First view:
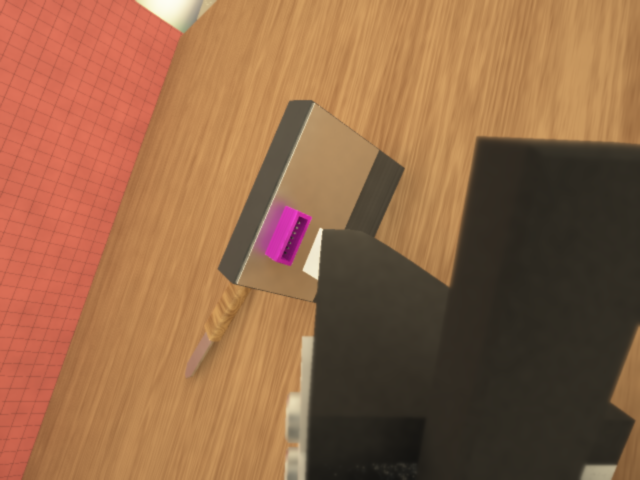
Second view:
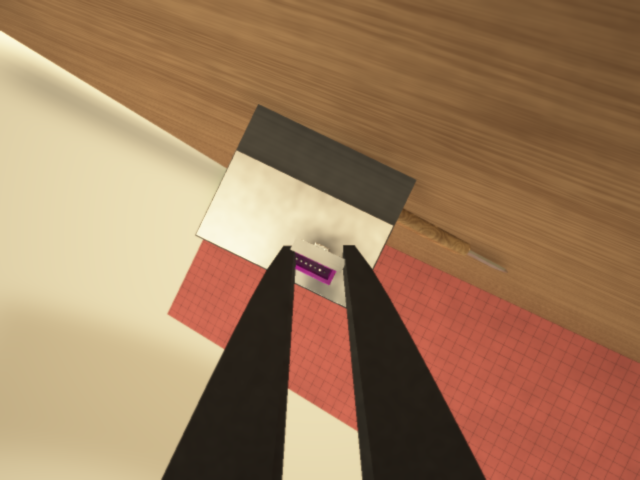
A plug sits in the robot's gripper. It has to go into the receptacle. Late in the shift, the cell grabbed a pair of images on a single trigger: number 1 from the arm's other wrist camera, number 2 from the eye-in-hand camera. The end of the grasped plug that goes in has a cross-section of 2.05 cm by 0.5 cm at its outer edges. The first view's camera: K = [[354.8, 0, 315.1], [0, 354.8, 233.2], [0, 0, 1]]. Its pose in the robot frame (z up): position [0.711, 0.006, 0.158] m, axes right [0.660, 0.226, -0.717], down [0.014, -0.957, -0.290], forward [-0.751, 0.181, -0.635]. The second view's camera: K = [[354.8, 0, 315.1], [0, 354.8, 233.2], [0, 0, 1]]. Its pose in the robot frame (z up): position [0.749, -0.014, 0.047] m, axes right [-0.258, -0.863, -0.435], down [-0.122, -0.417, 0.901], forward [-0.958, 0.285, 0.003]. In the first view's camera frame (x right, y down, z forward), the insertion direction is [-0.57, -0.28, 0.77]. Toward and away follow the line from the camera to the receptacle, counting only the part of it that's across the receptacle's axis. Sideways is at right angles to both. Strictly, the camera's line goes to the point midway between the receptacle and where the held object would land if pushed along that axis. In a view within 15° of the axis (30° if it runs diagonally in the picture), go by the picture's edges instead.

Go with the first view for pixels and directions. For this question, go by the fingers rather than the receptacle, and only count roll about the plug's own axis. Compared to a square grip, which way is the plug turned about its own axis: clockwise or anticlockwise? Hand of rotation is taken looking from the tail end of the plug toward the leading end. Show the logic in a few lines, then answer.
Across its leading end, its midline runs from (306, 271) to (323, 229)
Square in the fingers, that would run from (314, 271) to (315, 228)
So it's rolled about 26° clockwise
=> clockwise

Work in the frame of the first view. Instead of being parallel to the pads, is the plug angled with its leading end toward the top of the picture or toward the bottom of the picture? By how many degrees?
Hard to tell from this view: somewhere between 8° up and 21° down. I'd look again from closer, or from another side.

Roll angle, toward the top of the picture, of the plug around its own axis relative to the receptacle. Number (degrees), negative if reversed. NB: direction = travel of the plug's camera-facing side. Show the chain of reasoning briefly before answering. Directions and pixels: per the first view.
Across its leading end, its midline runs from (306, 271) to (323, 229)
Matched to the receptacle, that would run from (305, 271) to (323, 229)
So it's rolled about 1° toward the bottom of the picture
=> -1

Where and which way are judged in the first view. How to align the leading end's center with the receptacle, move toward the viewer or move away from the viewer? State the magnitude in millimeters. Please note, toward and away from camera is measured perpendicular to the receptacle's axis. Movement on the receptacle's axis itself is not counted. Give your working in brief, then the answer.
Leading end at (314, 250), receptacle at (294, 239)
Gap along the axis ≈ 7.2 mm
Pushed straight in, it lands at (306, 245)
Its miss has a component of 13.2 px away from the viewer
Scale that way ≈ 1.72 px/mm
Offset = 13.2 / 1.72 = 7.7 mm
=> toward, 7.7 mm

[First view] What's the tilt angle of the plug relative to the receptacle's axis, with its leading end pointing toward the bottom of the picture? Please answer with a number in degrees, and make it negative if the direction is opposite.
1
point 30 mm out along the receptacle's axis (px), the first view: (335, 261)
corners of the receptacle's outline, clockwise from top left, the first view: (299, 216), (308, 219), (289, 261), (280, 258)
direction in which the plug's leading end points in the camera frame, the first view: [-0.59, -0.27, 0.76]
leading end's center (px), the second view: (318, 253)
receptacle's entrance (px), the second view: (310, 265)
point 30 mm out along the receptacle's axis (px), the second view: (308, 272)
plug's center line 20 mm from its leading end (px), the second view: (318, 254)
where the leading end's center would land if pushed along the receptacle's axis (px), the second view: (318, 252)
